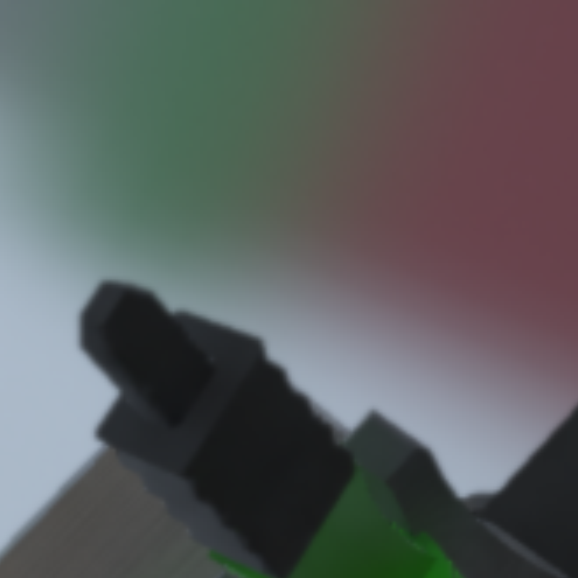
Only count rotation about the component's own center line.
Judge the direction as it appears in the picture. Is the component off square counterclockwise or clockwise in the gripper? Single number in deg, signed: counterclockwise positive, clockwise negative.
11

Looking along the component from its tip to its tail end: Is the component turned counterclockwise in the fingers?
yes

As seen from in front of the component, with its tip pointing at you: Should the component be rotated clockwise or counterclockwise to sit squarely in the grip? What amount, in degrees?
clockwise, 11 degrees

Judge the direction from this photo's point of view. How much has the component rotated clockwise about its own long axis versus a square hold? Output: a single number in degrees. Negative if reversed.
-11
